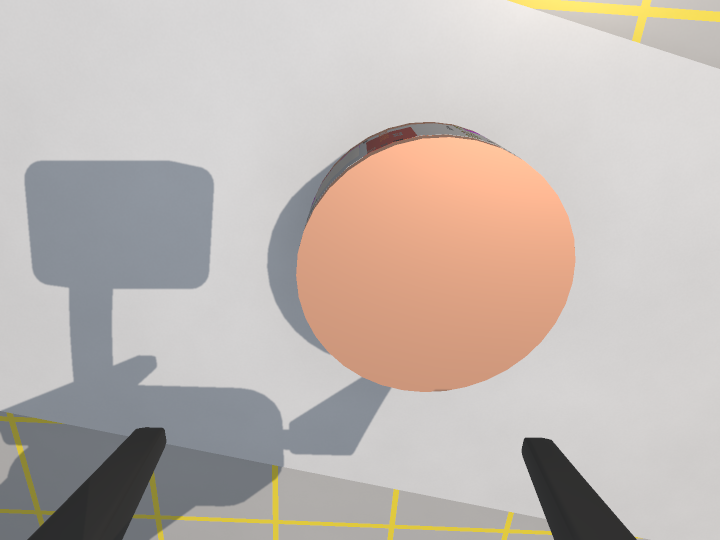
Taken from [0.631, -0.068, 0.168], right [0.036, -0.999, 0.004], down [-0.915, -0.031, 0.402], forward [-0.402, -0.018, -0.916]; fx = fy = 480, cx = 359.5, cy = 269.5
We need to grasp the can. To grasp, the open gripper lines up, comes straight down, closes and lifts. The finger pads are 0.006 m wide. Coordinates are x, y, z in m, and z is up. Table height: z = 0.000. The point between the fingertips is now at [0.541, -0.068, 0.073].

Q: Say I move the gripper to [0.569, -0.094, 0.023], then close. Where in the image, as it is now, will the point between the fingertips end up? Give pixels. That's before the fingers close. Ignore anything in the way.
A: [429, 266]

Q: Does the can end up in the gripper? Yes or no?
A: Yes
